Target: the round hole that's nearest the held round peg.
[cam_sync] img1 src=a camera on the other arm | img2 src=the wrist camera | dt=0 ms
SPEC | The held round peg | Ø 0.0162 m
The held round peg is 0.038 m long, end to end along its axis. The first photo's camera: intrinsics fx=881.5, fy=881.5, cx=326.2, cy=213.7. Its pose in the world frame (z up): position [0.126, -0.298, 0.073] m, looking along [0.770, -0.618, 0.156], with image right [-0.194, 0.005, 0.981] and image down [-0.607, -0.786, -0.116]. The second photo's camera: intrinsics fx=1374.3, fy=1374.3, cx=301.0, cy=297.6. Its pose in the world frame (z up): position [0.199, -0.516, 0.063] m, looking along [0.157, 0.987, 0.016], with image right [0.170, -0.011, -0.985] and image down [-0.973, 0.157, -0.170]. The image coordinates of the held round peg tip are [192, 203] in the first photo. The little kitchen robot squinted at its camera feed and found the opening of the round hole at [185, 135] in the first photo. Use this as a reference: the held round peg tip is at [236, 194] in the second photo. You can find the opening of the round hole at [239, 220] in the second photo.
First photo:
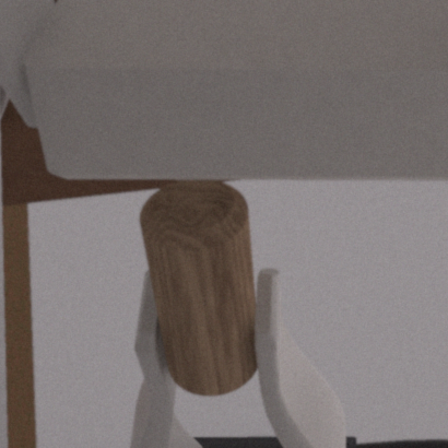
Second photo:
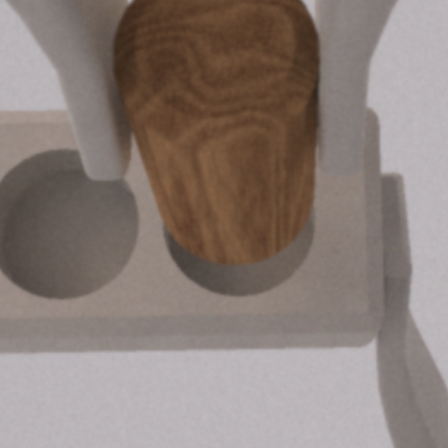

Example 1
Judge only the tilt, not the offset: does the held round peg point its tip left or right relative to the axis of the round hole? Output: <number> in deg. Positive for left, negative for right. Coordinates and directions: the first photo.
+1
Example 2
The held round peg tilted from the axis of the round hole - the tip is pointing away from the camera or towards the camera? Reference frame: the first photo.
towards
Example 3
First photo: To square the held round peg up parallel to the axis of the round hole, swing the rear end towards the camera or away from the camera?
towards
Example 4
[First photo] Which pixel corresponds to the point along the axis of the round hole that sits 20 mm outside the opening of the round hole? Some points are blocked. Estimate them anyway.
[197, 246]
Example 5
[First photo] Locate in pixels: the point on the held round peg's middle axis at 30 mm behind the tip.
[210, 334]
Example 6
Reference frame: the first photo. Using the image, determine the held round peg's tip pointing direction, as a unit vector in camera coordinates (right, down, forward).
[0.00, -0.74, -0.67]
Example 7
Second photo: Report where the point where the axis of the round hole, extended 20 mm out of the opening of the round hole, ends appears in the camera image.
[233, 179]
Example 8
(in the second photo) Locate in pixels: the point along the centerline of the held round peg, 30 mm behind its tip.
[220, 85]
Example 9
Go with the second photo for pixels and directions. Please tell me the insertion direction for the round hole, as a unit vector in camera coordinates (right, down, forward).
[-0.02, 0.15, 0.99]
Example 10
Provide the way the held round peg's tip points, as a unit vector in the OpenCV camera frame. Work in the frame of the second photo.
[0.00, 0.23, 0.97]
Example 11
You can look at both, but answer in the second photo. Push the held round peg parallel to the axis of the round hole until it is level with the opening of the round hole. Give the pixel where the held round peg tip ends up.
[239, 218]
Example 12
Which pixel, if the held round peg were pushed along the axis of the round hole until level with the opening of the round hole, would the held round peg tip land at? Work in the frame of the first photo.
[185, 134]
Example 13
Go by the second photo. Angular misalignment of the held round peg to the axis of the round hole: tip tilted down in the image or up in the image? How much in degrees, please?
down, 5°
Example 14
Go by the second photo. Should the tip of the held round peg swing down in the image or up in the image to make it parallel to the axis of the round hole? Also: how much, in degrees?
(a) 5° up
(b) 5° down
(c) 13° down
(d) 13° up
a
